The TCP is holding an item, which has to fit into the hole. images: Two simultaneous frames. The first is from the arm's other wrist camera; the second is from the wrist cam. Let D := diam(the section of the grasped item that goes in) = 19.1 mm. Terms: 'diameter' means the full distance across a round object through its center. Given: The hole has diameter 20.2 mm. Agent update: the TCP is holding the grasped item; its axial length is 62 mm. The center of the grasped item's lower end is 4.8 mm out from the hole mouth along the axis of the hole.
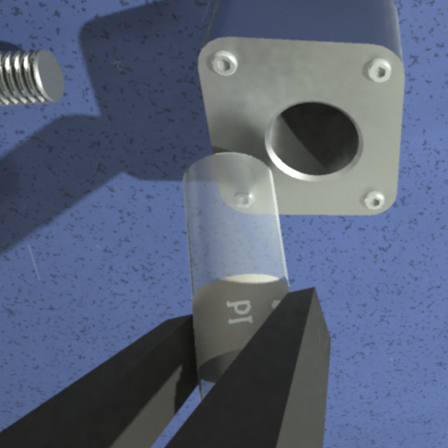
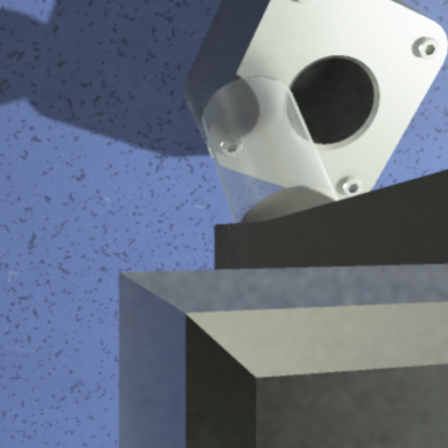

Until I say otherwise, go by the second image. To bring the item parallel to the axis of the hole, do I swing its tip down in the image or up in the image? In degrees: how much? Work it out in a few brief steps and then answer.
Tip at [247, 109]
20 mm back along its center line: [274, 180]
If it were straight, that would be at [272, 151]
The difference has a component of 32.0 px down in the image
At about 4.78 px/mm, that's 32.0 / 4.78 = 6.7 mm
Its tail end leans asin(6.7 / 20) = 20° that way, so its tip points up in the image
So: Down, 20°
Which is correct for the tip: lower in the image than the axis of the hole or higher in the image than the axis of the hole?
Higher
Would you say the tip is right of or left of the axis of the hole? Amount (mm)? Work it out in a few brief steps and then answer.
Tip at [247, 109], hole at [332, 104]
Gap along the axis ≈ 4.8 mm
Pushed straight in, it lands at [242, 100]
Its miss has a component of 90.8 px left
Scale that way ≈ 4.57 px/mm
Offset = 90.8 / 4.57 = 19.9 mm
So: Left, 19.9 mm
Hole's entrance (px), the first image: [314, 143]
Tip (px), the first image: [228, 176]
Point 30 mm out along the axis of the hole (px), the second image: [383, 165]
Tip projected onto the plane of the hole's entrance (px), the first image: [231, 163]
